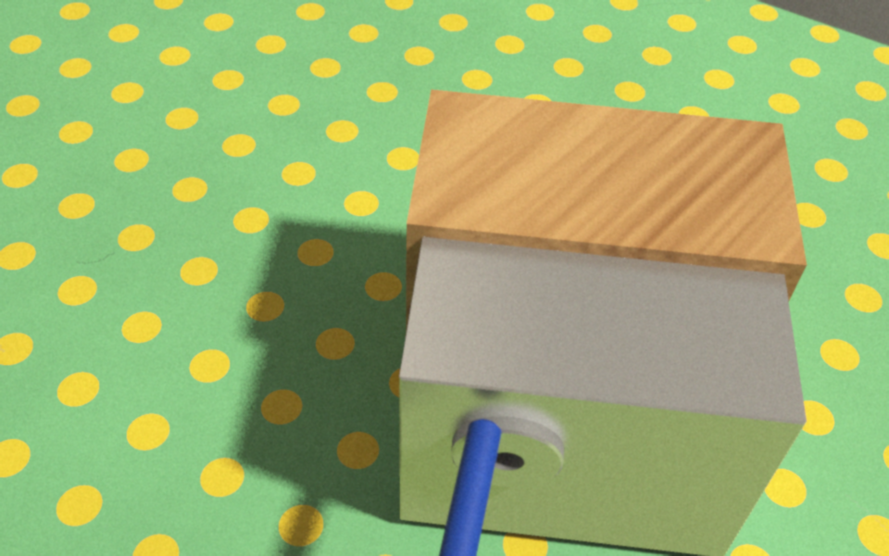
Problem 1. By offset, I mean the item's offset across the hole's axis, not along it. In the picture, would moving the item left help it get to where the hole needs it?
No
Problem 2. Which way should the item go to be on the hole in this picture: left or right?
right
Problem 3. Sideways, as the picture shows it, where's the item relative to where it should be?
Too far left
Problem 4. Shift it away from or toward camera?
Away
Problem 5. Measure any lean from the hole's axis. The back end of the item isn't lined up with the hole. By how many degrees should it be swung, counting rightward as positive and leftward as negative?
+6°
